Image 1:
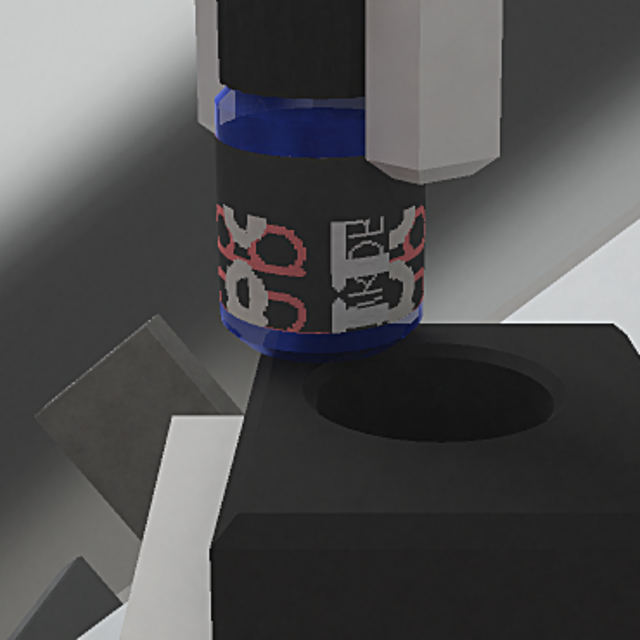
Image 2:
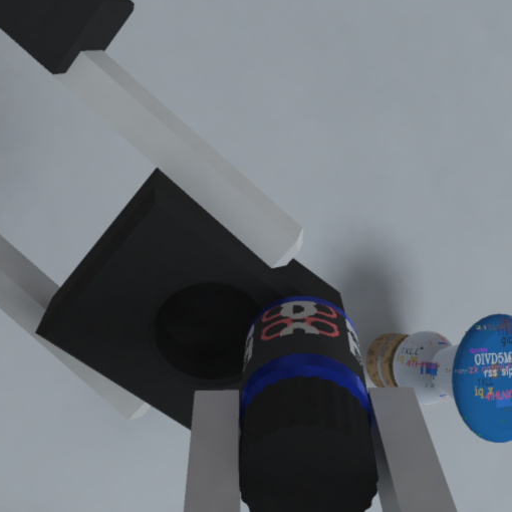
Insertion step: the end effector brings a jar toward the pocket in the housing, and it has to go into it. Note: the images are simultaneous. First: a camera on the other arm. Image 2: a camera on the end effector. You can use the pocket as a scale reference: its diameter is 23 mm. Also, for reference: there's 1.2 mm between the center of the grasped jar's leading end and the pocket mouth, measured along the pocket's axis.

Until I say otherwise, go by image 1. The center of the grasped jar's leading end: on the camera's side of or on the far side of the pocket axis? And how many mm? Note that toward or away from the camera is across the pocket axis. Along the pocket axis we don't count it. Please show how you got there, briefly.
Image 1: leading end at (322, 328), pocket at (434, 387)
Image 2: leading end at (301, 339), pocket at (210, 336)
Let g be the gap along the axis, d the offset away from image 1's camera, and s the offset to the right in image 1
s ≈ -11.3 mm
In image 1 it looks 6.0 mm out along the axis: 0.93 g + 0.37 d + 0.02 s = 6.0
In image 2 it looks 17.9 mm across the axis (right is positive): 0.82 d - 0.57 s = 17.9
Solving: g = 1.1 mm, d = 14.0 mm
Answer: far side, 14.0 mm
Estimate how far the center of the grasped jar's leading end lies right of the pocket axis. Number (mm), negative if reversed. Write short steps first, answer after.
Leading end at (322, 328), pocket at (434, 387)
Gap along the axis ≈ 1.2 mm
Pushed straight in, it lands at (322, 338)
Its miss has a component of 111.1 px left
Scale that way ≈ 9.79 px/mm
Offset = 111.1 / 9.79 = 11.3 mm
Answer: -11.3
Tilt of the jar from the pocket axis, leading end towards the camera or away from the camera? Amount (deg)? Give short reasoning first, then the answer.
If it were straight, the jar would be seen about 71° from end-on
It's seen about 67° from end-on
Its rear end leans 71 - 67 = 4° towards the camera, so its leading end points away from the camera
Answer: away, 4°
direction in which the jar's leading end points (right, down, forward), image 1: [0.00, 0.96, 0.27]
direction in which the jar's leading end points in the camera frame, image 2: [0.08, -0.39, 0.92]
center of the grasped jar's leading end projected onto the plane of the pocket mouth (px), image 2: (301, 336)
